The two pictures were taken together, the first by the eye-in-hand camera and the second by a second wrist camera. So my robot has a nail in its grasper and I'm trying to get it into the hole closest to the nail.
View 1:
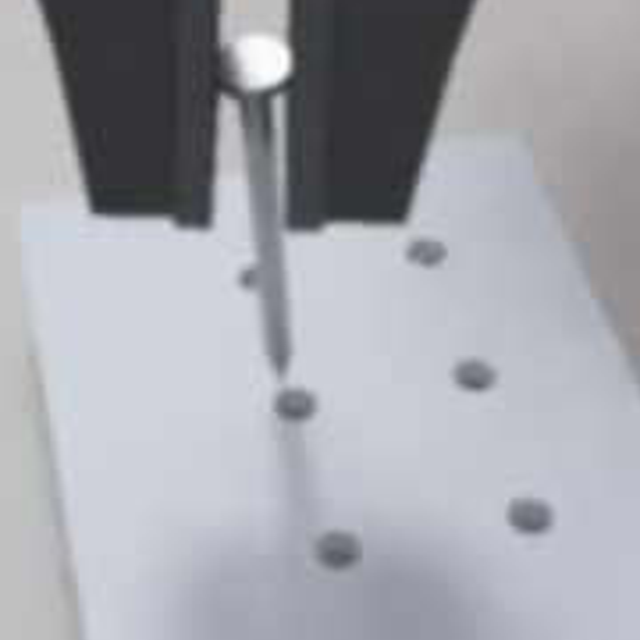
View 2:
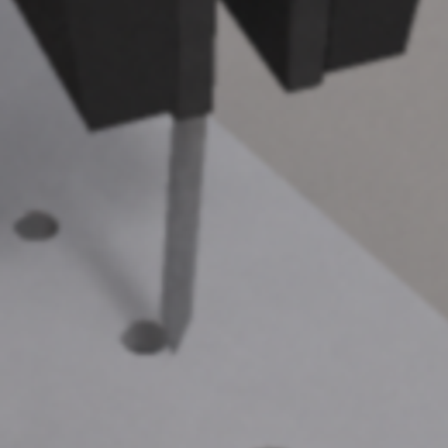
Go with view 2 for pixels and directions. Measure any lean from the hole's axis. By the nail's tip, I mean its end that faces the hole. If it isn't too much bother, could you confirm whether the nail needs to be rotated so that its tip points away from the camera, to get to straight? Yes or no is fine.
Yes

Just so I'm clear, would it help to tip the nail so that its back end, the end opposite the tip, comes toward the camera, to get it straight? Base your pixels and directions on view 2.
Yes

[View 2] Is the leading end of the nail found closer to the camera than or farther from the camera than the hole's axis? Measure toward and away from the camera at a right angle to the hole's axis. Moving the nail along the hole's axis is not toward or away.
closer

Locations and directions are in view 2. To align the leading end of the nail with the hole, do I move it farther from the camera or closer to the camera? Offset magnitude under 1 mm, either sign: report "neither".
farther
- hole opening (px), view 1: (295, 403)
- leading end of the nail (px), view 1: (281, 379)
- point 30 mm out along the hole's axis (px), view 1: (295, 7)
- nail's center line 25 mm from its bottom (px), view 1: (253, 81)
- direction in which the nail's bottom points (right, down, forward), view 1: [0.07, 0.64, 0.77]
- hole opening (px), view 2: (145, 337)
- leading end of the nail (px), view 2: (173, 353)
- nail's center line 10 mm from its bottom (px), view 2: (183, 204)
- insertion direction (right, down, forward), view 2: [-0.04, 0.77, 0.64]
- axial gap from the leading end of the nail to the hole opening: 0.2 mm
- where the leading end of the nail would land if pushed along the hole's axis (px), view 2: (173, 355)
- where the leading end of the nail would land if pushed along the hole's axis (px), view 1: (281, 381)

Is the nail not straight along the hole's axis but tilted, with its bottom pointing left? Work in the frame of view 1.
no

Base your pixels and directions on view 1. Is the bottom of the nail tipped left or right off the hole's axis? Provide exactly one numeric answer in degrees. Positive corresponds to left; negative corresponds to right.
-3

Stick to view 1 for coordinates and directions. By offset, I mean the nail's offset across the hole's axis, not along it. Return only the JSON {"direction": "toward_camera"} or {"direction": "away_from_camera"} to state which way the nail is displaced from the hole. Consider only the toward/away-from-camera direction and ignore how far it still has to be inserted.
{"direction": "away_from_camera"}

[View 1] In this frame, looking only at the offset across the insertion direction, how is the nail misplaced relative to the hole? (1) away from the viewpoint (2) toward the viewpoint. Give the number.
1
